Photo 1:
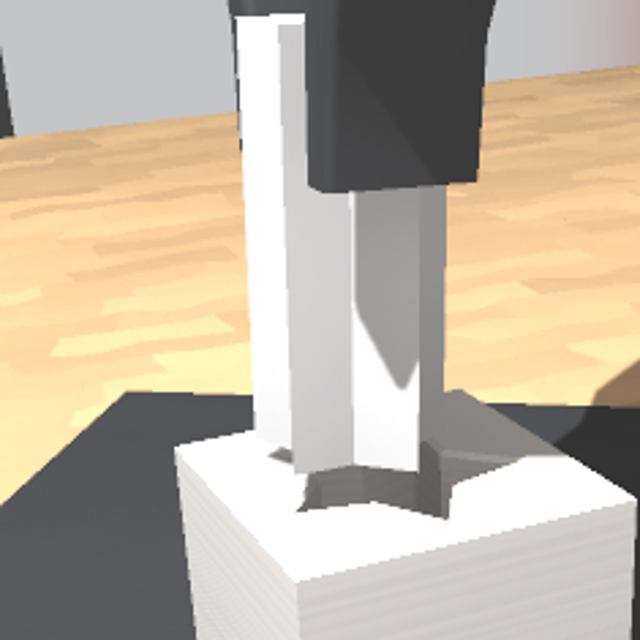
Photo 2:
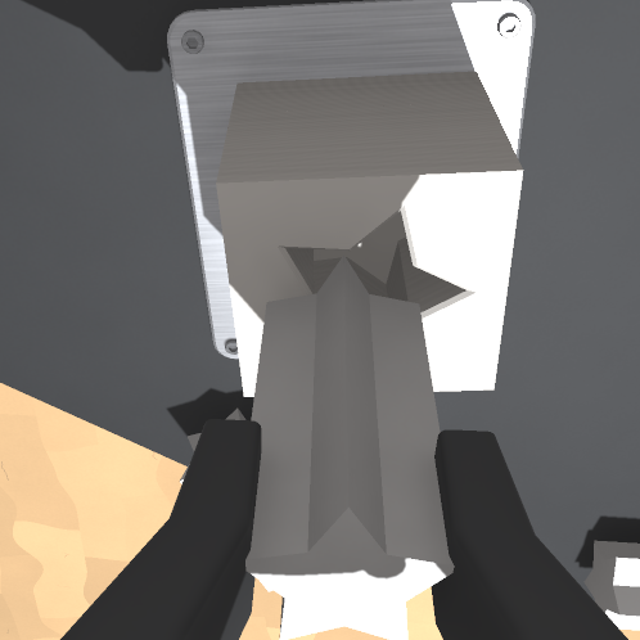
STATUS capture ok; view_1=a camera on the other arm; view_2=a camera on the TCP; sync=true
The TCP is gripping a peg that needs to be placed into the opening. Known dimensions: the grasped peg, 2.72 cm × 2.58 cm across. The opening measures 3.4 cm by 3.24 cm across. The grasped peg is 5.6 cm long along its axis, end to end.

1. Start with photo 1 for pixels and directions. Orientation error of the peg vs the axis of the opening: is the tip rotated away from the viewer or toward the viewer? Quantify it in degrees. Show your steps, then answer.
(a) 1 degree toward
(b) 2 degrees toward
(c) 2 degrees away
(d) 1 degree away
If it were straight, the peg would be seen about 68° from end-on
It's seen about 70° from end-on
Its rear end leans 70 - 68 = 2° away from the viewer, so its tip points toward the viewer
Final answer: b

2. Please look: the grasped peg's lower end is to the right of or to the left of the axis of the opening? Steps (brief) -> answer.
Tip at (351, 445), opening at (389, 471)
Gap along the axis ≈ 3.0 mm
Pushed straight in, it lands at (352, 464)
Its miss has a component of 37.3 px to the left
Scale that way ≈ 7.09 px/mm
Offset = 37.3 / 7.09 = 5.3 mm
Final answer: Left

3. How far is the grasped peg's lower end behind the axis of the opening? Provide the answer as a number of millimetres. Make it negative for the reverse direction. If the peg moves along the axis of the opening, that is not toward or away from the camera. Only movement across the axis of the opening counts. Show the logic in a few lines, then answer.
Photo 1: tip at (351, 445), opening at (389, 471)
Photo 2: tip at (342, 323), opening at (368, 296)
Let g be the gap along the axis, d the offset away from photo 1's camera, and s the offset to the right in photo 1
s ≈ -5.3 mm
In photo 1 it looks 3.9 mm out along the axis: 0.92 g + 0.39 d + 0.01 s = 3.9
In photo 2 it looks -5.1 mm across the axis (right is positive): -0.89 d + 0.46 s = -5.1
Solving: g = 3.0 mm, d = 3.0 mm
Final answer: 3.0

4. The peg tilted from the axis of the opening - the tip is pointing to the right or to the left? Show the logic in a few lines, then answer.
Tip at (351, 445)
30 mm back along its center line: (347, 230)
If it were straight, that would be at (339, 232)
The difference has a component of 8.7 px to the right
At about 7.59 px/mm, that's 8.7 / 7.59 = 1.1 mm
Its rear end leans asin(1.1 / 30) = 2° that way, so its tip points to the left
Final answer: Left

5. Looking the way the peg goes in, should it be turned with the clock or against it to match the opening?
With it

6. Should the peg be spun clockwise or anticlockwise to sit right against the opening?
clockwise
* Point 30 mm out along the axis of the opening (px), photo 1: (380, 258)
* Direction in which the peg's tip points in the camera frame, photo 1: [0.02, 0.91, 0.42]
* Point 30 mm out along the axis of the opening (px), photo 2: (379, 412)
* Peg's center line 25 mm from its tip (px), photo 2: (343, 415)
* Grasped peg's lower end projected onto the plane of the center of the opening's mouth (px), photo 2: (341, 313)

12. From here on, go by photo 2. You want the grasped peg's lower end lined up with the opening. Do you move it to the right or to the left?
Right

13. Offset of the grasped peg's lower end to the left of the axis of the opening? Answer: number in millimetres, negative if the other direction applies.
5.0
